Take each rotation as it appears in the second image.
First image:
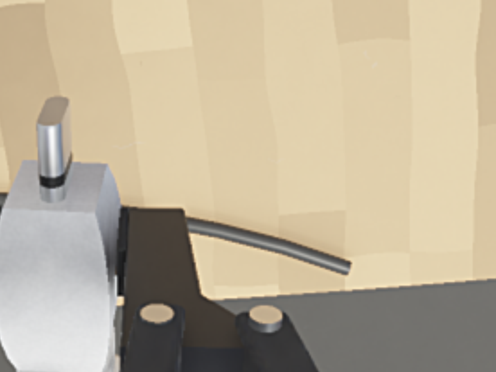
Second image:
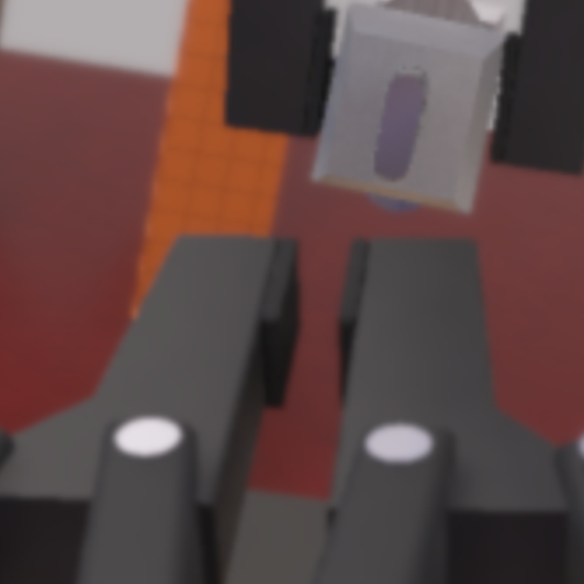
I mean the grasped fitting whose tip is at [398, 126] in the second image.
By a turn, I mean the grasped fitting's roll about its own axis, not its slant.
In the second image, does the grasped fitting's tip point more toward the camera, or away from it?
toward
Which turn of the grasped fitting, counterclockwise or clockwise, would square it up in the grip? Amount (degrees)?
4 deg counterclockwise
